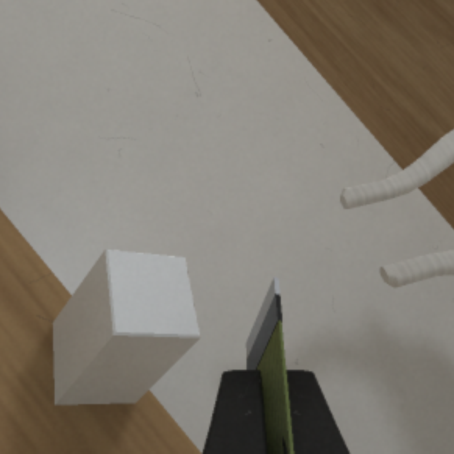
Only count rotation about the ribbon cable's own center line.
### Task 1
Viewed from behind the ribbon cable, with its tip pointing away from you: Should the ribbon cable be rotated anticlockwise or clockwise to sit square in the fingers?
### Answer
anticlockwise
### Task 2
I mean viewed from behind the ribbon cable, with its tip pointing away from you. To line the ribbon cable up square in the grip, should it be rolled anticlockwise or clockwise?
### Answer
anticlockwise
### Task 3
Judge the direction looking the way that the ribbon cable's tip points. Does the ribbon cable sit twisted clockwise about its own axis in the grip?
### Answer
yes
